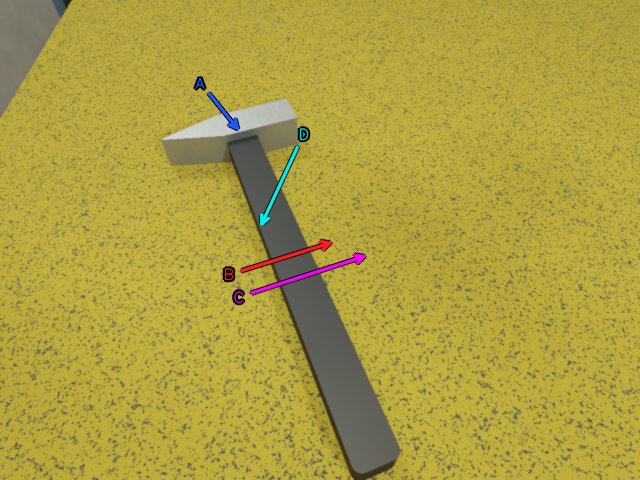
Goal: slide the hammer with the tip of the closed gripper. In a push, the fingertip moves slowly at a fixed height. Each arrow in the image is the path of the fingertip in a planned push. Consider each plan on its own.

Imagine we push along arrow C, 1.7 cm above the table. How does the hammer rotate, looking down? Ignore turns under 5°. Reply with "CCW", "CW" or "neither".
CCW

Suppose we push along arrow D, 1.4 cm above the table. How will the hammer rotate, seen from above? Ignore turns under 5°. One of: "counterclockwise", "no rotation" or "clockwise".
clockwise

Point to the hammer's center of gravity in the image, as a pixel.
[249, 148]
